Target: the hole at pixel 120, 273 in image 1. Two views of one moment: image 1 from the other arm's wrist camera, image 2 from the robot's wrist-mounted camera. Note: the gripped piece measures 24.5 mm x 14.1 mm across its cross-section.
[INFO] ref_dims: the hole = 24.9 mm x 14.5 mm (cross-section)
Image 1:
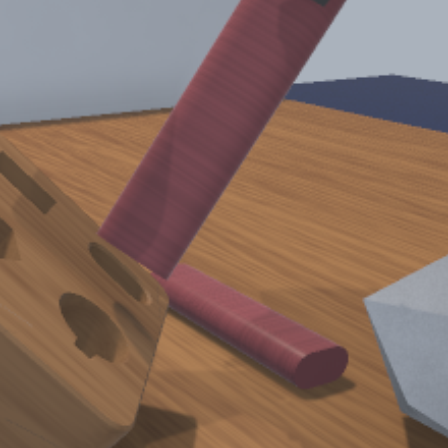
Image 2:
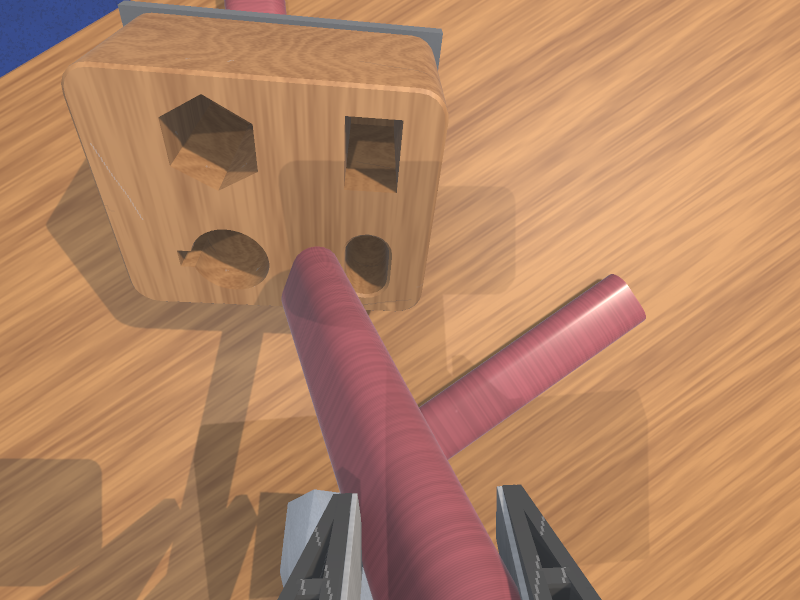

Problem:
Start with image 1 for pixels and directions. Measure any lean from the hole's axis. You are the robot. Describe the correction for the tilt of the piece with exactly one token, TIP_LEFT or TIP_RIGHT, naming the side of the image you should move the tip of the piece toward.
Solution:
TIP_LEFT
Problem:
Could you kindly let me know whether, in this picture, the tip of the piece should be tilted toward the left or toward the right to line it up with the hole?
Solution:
The tip should be tilted toward the left.
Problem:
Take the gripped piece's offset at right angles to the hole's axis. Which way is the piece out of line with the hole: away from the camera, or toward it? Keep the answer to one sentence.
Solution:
It is out of line toward the camera.
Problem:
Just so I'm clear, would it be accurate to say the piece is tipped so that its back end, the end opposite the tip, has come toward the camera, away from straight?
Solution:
No
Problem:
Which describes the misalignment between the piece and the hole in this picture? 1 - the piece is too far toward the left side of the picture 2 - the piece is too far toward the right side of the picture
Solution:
1
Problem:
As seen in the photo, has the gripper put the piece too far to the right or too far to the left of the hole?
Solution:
It has put it too far to the left.
